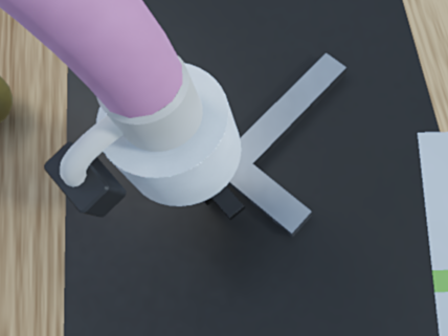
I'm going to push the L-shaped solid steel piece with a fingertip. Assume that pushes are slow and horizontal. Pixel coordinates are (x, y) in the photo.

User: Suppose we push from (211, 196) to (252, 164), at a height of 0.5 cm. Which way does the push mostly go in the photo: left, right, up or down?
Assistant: right

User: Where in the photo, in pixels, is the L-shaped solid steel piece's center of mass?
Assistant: (279, 142)

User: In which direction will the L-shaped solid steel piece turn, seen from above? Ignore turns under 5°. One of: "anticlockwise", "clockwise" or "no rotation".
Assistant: no rotation
